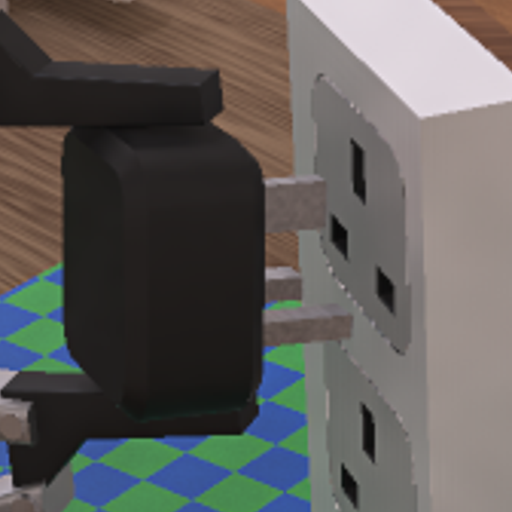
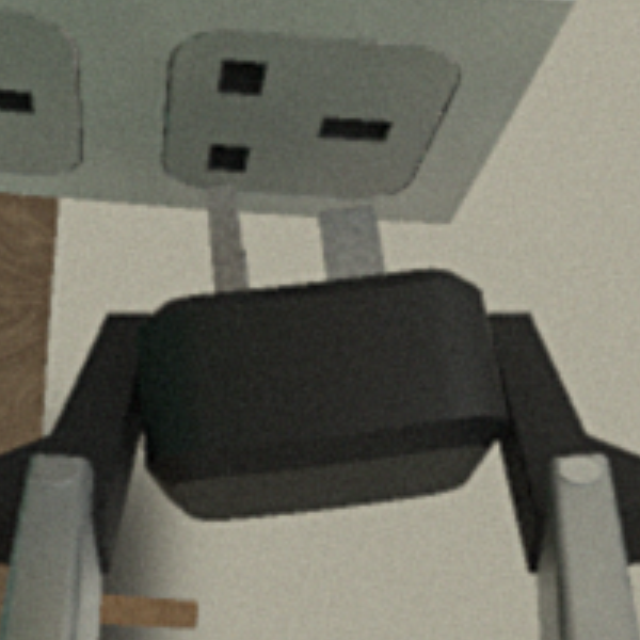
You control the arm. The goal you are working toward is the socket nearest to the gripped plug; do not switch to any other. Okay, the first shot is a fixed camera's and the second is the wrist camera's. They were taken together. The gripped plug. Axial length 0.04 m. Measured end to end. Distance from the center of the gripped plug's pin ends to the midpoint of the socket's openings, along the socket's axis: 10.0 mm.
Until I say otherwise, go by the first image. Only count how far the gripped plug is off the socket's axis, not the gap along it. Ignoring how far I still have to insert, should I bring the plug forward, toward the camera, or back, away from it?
I should bring it back.
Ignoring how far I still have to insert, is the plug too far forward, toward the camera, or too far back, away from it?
It's too far forward.
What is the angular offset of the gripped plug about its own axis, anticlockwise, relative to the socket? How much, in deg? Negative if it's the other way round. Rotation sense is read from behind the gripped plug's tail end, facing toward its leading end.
8.7
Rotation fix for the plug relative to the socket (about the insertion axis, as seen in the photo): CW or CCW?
CW
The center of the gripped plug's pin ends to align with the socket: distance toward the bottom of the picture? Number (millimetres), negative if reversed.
-4
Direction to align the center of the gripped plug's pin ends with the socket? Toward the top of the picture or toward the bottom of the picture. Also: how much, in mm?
4 mm up
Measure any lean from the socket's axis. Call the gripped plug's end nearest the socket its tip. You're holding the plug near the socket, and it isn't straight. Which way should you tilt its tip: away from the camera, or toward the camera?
toward
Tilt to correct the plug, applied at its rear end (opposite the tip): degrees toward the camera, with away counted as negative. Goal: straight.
-3.8°
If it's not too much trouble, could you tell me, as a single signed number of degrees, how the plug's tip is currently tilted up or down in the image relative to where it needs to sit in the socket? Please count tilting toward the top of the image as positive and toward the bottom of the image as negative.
-5.8°
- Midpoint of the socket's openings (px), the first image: x=360, y=212
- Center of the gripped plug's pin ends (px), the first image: x=322, y=245
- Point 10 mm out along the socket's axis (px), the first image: x=303, y=223
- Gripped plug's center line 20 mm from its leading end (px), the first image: x=207, y=256
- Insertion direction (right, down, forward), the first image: [0.95, -0.19, 0.24]
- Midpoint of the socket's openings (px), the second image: x=301, y=126
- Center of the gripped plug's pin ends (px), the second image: x=294, y=218
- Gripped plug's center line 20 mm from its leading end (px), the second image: x=311, y=350
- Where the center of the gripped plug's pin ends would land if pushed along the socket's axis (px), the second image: x=294, y=157
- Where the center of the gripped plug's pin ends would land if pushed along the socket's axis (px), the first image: x=379, y=234
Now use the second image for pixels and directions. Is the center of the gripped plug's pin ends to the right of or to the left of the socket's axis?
Left
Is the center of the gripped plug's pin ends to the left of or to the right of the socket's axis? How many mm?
1 mm left
